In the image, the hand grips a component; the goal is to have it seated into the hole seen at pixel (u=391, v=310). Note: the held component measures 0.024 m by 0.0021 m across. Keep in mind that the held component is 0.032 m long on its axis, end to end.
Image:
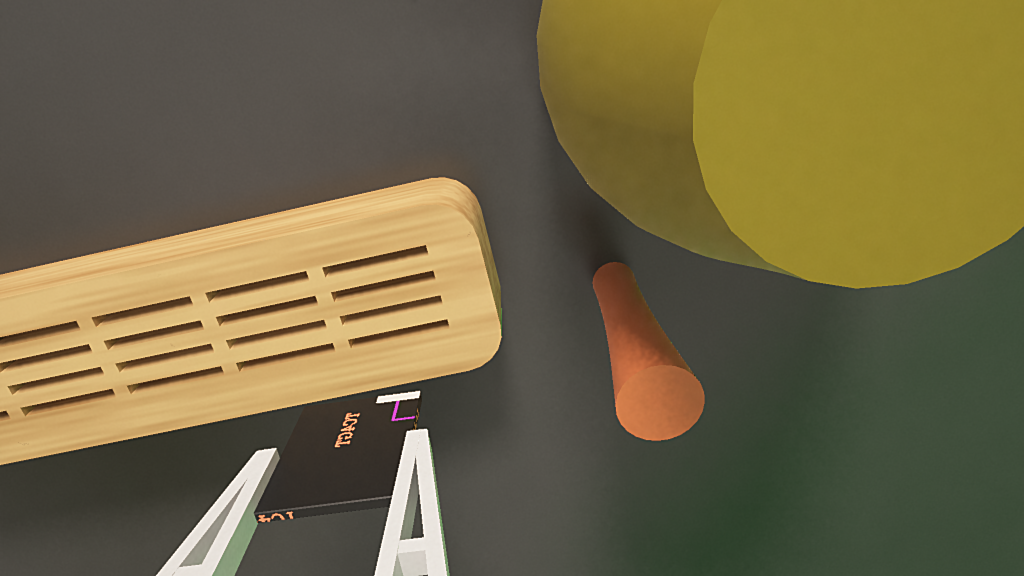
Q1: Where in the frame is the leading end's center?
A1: (363, 402)

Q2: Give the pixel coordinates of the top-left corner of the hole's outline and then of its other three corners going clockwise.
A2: (339, 316), (440, 295), (443, 304), (342, 326)

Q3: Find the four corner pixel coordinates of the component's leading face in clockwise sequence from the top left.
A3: (304, 405), (420, 390), (422, 399), (307, 414)

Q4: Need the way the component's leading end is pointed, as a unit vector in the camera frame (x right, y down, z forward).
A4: [-0.01, -0.39, 0.92]

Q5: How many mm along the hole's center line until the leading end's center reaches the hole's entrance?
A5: 26.4 mm

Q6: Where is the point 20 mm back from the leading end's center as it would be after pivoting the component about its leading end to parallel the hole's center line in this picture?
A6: (343, 464)

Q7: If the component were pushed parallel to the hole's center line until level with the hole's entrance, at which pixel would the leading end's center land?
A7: (383, 341)

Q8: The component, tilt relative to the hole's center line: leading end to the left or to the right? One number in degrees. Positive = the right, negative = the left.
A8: 0

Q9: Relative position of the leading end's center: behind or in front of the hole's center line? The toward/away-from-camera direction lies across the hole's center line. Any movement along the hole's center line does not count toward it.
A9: Behind

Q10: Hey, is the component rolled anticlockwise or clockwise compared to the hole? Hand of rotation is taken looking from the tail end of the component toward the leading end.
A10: Clockwise

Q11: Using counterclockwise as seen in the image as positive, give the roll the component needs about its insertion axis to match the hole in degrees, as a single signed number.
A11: 4
